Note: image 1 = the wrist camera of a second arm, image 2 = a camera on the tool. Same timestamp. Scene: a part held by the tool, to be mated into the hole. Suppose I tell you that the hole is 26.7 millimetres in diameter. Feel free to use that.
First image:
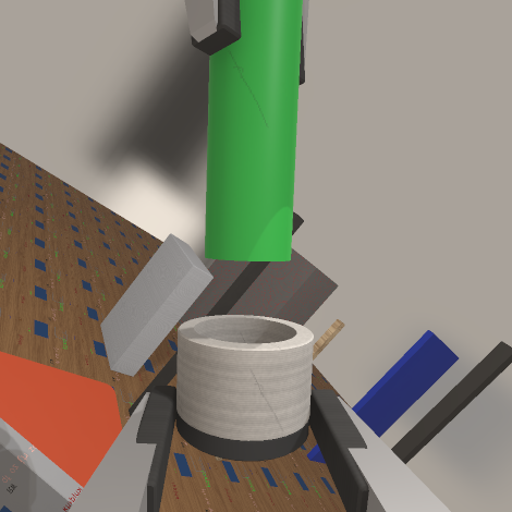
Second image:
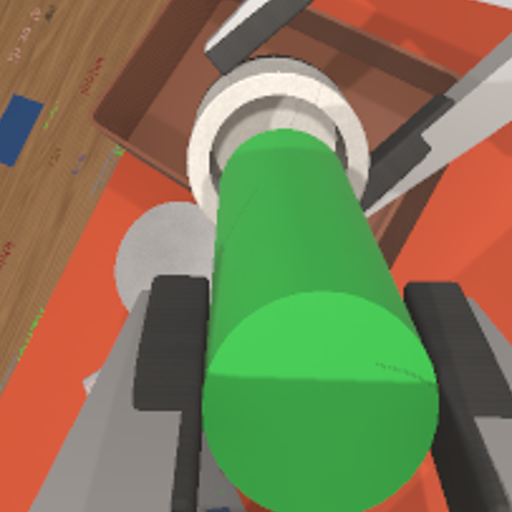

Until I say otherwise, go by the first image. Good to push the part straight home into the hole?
Yes. It's lined up and straight, so slide it straight in.
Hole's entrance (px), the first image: (244, 328)
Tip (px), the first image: (247, 258)
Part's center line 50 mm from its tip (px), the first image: (254, 55)
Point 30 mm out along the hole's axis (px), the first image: (248, 213)
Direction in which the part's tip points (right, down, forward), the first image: [-0.03, 1.00, 0.09]
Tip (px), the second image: (283, 192)
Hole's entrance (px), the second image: (278, 163)
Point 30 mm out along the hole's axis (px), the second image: (287, 214)
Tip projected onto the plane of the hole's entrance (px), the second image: (278, 163)
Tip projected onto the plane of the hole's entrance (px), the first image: (244, 328)
